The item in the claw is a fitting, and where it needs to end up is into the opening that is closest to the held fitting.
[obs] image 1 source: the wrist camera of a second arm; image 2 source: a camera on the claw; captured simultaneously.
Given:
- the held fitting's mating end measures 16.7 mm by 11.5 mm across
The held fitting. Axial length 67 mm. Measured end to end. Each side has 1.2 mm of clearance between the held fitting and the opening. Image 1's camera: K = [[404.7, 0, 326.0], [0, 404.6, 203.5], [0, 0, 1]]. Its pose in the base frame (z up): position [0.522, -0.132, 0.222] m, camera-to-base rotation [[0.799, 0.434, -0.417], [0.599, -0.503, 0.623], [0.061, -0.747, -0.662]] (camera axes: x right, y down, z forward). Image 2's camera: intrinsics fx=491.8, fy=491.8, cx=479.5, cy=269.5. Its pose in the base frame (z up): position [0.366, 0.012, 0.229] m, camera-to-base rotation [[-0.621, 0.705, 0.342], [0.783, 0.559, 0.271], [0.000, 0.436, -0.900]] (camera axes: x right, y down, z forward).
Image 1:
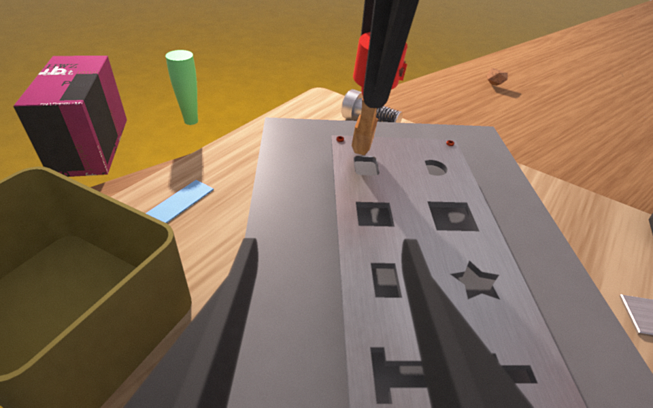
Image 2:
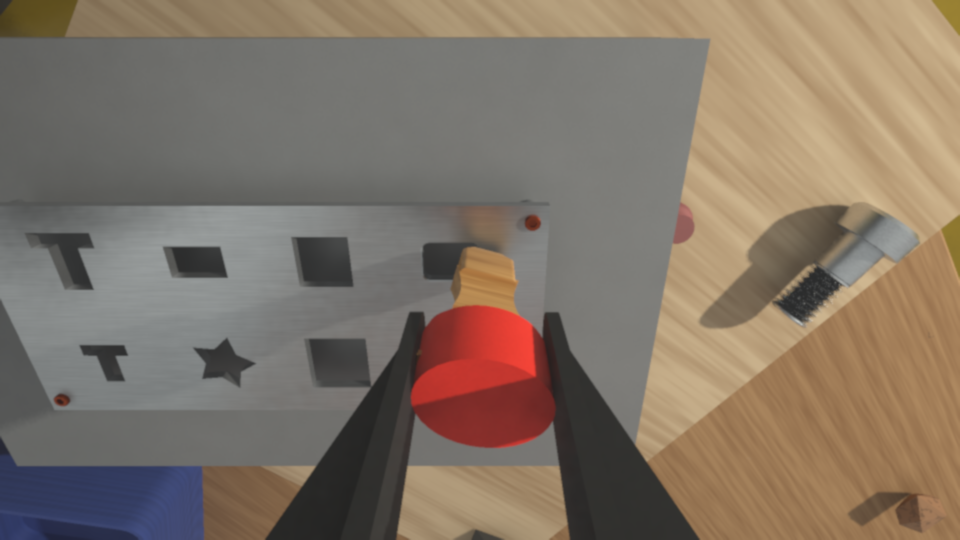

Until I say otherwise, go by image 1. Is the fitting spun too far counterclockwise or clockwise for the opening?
Clockwise
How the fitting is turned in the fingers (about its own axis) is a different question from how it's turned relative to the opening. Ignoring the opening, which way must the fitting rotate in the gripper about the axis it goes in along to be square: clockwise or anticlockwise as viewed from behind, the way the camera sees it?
anticlockwise
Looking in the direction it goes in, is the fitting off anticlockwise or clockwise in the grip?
clockwise
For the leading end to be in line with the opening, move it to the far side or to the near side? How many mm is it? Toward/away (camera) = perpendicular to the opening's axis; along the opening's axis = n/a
Near side, 11 mm
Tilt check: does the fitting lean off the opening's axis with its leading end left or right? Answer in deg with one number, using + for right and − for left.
-3.2
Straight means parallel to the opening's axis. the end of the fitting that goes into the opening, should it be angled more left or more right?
right
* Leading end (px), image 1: (361, 149)
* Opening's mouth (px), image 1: (366, 165)
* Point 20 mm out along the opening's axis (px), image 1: (370, 137)
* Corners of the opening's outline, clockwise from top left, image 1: (353, 155), (375, 156), (379, 175), (356, 174)
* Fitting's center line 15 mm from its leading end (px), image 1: (365, 129)
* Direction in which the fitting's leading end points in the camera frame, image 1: [-0.12, 0.74, 0.66]
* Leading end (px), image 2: (484, 259)
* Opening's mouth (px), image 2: (450, 262)
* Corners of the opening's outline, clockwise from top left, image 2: (421, 243), (478, 243), (478, 280), (423, 280)
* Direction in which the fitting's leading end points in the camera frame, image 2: [0.01, -0.48, 0.87]
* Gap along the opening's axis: 3 mm
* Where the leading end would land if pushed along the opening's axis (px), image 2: (484, 255)
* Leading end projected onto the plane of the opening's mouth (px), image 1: (360, 154)
